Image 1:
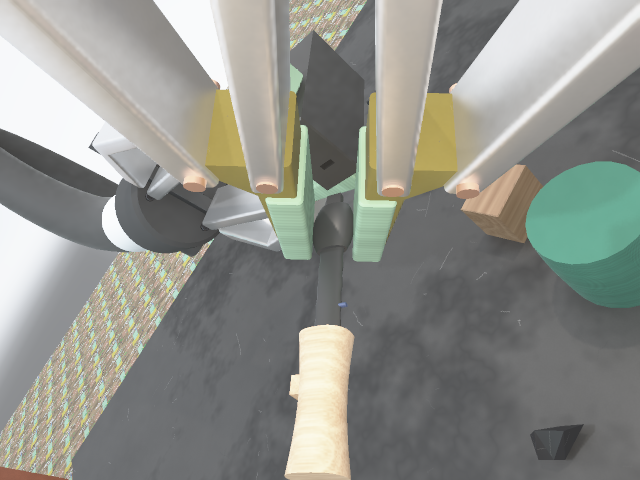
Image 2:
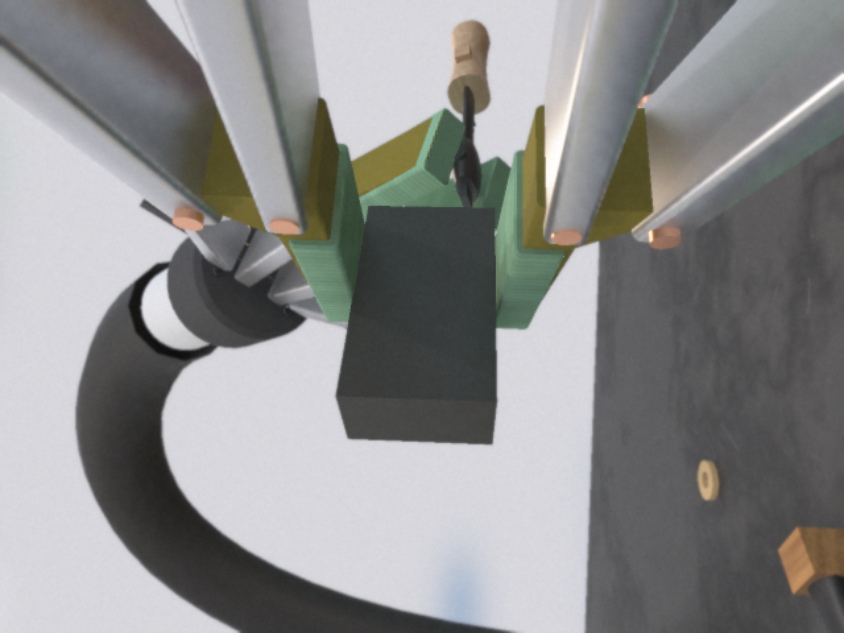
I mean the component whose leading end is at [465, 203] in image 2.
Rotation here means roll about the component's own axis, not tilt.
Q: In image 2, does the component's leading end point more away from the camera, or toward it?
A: Toward

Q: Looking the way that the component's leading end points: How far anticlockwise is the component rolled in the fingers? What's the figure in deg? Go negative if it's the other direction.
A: 25
